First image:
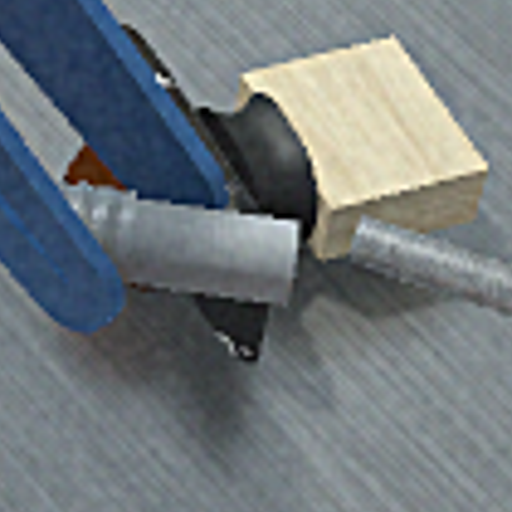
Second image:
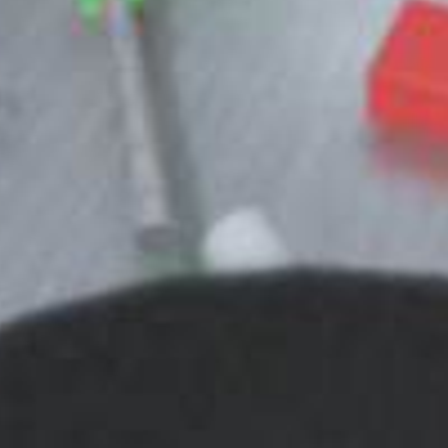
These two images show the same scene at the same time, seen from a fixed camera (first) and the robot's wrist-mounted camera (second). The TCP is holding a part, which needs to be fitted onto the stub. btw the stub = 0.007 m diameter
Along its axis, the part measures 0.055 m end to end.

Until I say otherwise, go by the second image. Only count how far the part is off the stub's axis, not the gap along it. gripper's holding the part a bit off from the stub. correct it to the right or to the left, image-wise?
to the left
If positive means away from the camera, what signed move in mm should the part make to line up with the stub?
+2.8 mm
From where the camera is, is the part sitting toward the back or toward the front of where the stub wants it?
front
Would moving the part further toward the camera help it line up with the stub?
No
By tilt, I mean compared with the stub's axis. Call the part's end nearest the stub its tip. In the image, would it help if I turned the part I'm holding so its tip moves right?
Yes
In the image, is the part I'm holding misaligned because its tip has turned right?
No
